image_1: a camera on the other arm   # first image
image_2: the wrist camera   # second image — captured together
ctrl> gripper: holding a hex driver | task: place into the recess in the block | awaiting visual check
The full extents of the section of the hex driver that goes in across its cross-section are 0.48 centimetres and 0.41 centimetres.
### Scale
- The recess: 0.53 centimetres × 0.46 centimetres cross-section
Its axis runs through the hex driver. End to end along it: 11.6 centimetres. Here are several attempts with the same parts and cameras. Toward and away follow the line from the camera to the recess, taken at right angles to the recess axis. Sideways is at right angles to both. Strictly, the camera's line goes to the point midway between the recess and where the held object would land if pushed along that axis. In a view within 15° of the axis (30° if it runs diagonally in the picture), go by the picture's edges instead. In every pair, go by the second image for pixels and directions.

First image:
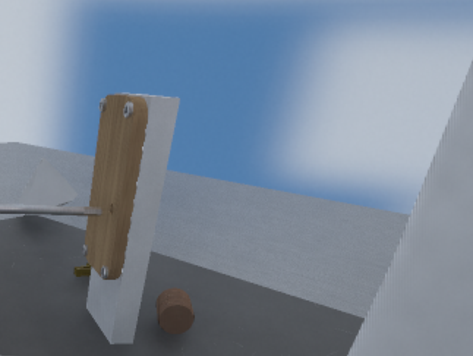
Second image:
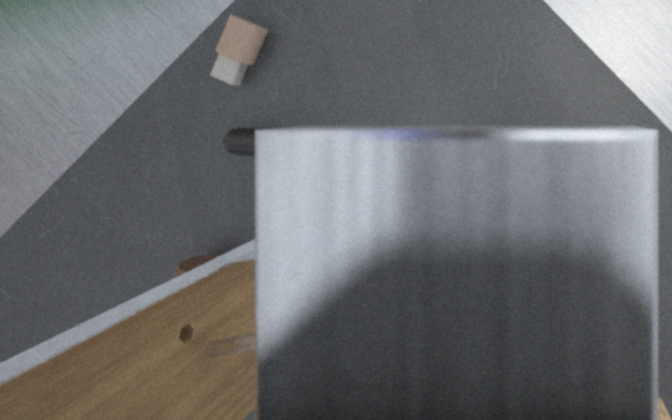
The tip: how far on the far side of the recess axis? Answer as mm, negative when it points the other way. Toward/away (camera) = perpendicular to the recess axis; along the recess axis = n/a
6
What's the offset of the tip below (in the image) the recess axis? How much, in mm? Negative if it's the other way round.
6
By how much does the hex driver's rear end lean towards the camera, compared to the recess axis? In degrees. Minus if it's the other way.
2
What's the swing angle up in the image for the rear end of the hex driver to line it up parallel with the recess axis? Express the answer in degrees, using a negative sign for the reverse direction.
-1
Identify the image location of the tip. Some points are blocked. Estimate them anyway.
(210, 349)
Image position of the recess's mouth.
(187, 333)
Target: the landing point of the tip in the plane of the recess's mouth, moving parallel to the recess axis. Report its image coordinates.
(200, 351)
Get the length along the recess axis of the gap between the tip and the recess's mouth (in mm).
3 mm

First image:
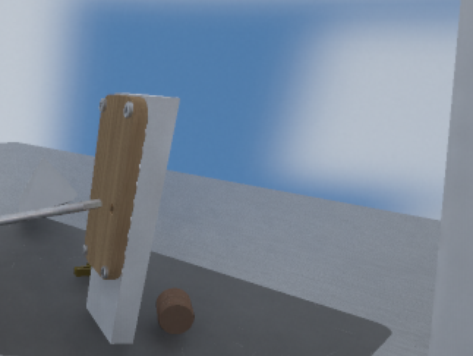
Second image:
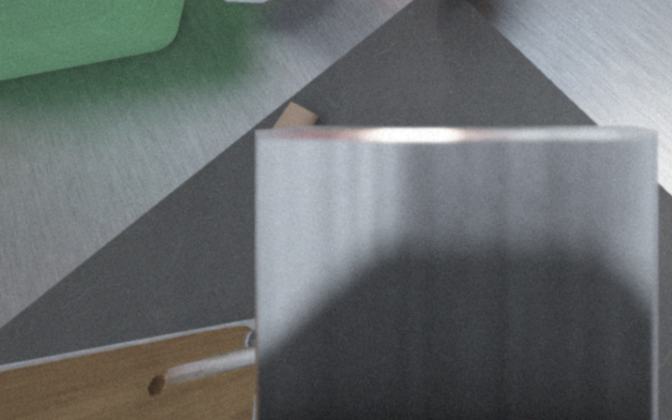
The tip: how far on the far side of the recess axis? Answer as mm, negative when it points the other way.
-4
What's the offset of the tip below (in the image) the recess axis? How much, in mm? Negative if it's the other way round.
-2
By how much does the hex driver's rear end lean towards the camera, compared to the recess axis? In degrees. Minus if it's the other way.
-8
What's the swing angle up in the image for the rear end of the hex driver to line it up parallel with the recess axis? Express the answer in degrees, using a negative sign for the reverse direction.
-6
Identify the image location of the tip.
(170, 375)
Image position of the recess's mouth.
(158, 384)
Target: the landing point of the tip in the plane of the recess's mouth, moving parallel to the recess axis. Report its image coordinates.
(146, 378)
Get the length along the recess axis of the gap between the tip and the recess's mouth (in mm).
7 mm

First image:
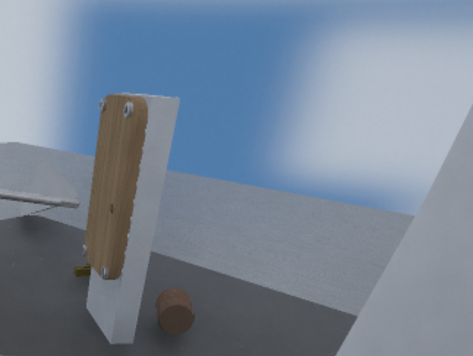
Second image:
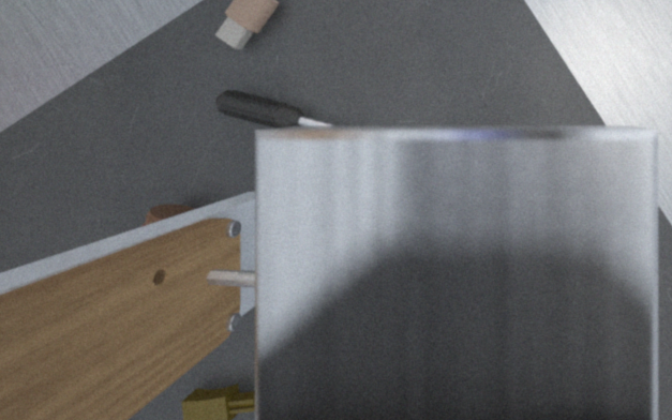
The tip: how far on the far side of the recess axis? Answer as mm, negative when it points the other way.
-3
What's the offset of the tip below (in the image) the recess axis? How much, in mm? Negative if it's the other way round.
0
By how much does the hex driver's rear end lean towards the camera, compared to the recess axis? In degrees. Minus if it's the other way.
6
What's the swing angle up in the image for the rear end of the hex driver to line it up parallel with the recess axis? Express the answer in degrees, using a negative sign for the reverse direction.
3
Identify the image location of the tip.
(211, 276)
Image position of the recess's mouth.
(161, 277)
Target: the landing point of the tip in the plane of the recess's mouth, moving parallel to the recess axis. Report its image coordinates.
(153, 276)
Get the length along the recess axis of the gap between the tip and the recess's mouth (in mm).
19 mm
